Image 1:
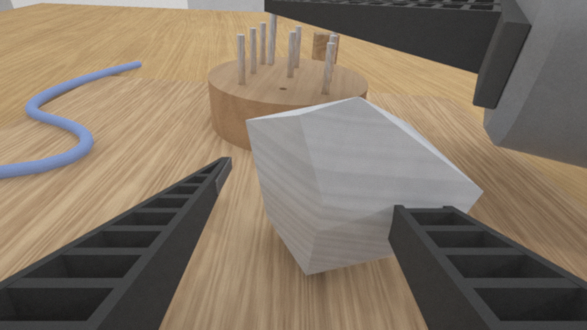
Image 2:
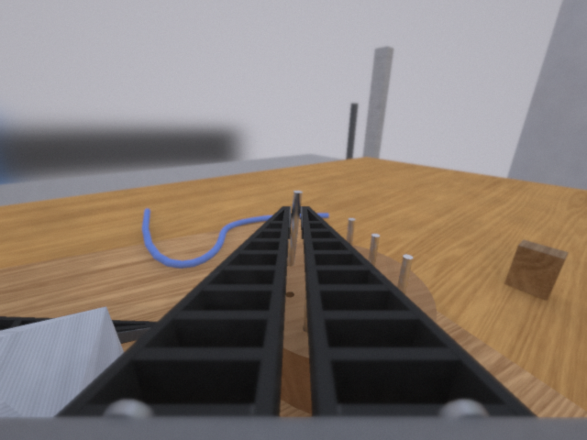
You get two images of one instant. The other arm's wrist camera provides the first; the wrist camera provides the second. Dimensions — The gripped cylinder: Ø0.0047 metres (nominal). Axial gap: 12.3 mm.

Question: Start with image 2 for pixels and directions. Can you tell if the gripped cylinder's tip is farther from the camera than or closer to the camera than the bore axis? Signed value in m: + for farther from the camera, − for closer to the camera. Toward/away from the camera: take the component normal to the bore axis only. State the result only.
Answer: 0.010

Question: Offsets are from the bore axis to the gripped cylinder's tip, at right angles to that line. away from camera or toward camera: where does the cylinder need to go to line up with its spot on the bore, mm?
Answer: toward camera, 10 mm

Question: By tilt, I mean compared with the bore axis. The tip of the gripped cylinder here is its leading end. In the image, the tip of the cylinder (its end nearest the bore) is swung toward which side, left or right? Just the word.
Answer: left

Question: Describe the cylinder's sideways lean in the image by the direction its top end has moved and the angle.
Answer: Right, 4°
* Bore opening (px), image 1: [283, 88]
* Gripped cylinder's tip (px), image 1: [270, 65]
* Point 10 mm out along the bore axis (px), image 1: [283, 72]
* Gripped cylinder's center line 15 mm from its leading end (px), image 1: [272, 39]
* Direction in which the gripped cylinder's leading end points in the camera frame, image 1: [-0.10, 0.87, 0.48]
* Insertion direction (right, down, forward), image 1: [-0.06, 0.84, 0.54]
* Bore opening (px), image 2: [289, 294]
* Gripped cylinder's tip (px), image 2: [290, 266]
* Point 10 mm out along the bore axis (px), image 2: [290, 279]
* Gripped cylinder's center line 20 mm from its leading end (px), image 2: [293, 235]
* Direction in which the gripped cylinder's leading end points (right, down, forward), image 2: [-0.10, 0.93, 0.35]
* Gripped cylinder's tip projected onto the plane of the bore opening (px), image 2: [289, 284]
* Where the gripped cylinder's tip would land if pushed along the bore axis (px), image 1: [269, 85]

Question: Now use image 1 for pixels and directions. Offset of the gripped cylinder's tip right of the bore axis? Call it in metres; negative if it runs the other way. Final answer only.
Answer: -0.008
